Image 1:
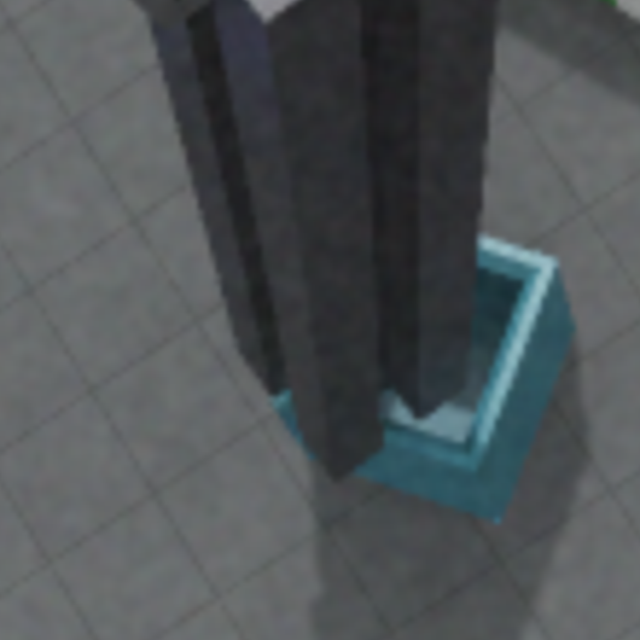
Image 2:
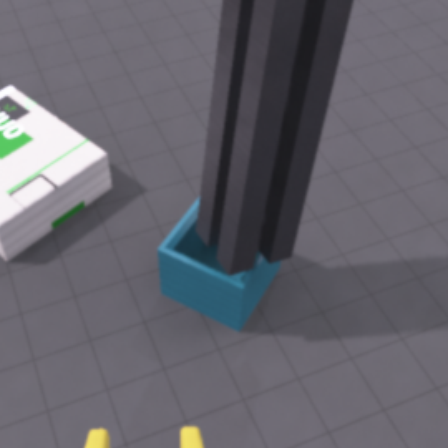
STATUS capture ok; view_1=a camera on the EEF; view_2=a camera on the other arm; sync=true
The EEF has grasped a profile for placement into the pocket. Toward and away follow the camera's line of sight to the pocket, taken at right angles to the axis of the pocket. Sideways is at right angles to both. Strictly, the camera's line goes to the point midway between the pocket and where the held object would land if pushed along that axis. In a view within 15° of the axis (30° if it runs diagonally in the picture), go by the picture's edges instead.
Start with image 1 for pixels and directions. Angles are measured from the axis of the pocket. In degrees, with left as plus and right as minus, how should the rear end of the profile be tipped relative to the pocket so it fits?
+7°
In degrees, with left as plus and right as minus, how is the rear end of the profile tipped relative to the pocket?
-7°
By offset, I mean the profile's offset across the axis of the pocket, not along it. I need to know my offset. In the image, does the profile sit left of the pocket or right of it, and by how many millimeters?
Left of it, 8.7 mm
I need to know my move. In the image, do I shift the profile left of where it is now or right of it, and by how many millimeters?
Right of it, 8.7 mm
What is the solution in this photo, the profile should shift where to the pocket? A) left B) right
B
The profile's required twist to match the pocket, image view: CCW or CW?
CCW
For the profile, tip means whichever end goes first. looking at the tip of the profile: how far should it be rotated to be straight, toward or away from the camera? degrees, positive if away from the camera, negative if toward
-8°
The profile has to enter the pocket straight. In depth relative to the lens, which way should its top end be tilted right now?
Away from the lens
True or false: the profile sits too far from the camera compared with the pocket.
False
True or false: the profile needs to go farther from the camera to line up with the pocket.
True
